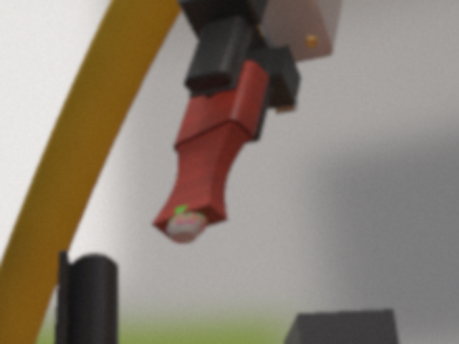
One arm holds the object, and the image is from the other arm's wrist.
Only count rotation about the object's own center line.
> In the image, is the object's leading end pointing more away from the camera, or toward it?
toward
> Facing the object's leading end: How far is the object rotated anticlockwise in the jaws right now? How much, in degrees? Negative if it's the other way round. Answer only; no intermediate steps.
18
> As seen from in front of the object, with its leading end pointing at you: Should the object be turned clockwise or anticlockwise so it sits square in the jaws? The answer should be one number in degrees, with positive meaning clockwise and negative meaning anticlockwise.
18
